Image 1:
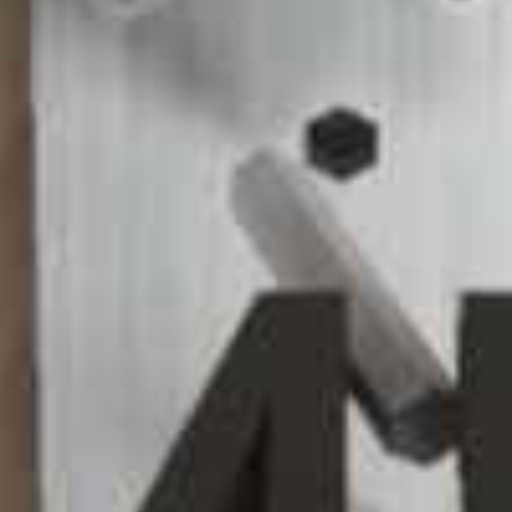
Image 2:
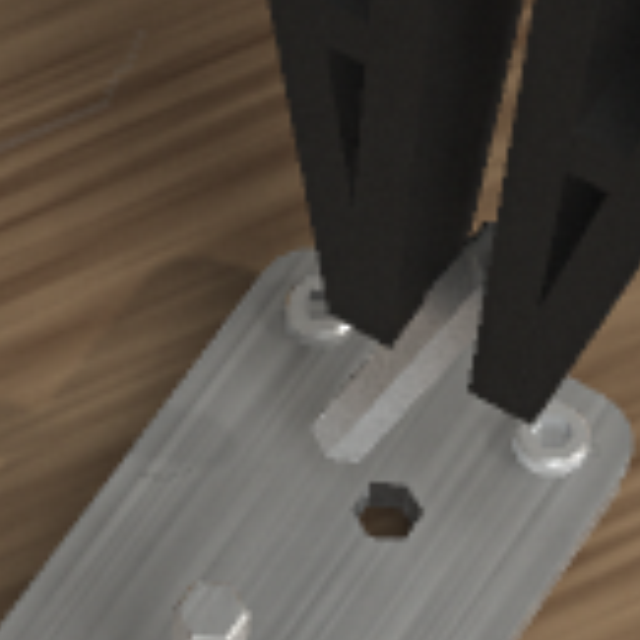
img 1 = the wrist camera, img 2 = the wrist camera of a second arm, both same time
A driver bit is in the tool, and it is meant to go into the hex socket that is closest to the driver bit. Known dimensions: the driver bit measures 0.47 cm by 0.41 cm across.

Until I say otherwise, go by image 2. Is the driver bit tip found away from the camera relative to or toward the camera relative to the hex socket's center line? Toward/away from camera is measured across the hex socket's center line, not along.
Away
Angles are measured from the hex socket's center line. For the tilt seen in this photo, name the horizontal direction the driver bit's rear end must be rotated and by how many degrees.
Left, 15.2°
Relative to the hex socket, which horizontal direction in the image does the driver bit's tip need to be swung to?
Right
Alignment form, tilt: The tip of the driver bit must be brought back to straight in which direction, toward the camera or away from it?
The tip must be brought back 6.9° toward the camera.
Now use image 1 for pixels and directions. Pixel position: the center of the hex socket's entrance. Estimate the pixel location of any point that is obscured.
(340, 144)
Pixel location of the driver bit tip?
(262, 183)
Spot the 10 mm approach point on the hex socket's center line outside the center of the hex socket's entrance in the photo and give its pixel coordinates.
(339, 214)
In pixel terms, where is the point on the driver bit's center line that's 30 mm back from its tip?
(423, 422)
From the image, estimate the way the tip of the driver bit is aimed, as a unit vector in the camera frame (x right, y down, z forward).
[-0.29, -0.19, 0.94]
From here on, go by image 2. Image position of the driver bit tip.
(342, 434)
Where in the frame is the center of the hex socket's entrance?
(387, 510)
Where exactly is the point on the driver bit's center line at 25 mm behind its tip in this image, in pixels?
(469, 291)
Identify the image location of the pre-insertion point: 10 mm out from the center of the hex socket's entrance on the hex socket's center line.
(400, 439)
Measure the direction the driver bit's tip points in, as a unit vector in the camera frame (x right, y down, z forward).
[-0.23, 0.21, 0.95]
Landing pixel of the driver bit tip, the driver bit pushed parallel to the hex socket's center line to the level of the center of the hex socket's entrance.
(336, 478)
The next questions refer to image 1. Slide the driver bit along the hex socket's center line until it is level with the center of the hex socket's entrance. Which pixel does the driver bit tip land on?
(265, 140)
